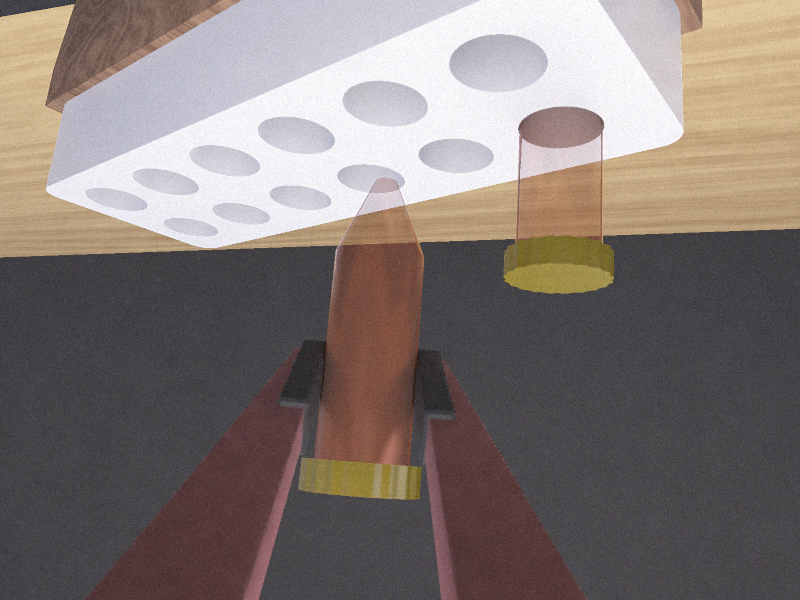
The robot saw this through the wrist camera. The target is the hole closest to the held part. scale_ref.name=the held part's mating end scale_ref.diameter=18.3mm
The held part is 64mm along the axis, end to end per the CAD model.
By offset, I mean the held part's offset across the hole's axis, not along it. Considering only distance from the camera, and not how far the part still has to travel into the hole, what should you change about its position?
Move it farther from the camera
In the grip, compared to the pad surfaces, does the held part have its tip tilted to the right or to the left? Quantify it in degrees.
0 degrees
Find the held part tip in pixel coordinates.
[386, 182]
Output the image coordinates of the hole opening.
[385, 105]
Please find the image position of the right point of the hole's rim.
[427, 109]
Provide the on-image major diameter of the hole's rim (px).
86 px
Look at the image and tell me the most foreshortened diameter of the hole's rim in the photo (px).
45 px
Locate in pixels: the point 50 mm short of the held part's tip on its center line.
[365, 420]
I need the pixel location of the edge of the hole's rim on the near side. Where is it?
[387, 81]
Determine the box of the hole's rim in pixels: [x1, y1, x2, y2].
[342, 80, 428, 126]
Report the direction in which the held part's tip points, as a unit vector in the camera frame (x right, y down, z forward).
[0.08, -0.97, 0.24]
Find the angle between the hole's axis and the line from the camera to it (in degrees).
60 degrees
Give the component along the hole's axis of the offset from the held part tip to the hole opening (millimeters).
18.5 mm
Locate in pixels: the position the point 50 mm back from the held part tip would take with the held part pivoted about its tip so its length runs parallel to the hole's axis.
[365, 420]
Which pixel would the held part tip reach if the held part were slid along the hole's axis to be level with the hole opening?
[393, 104]
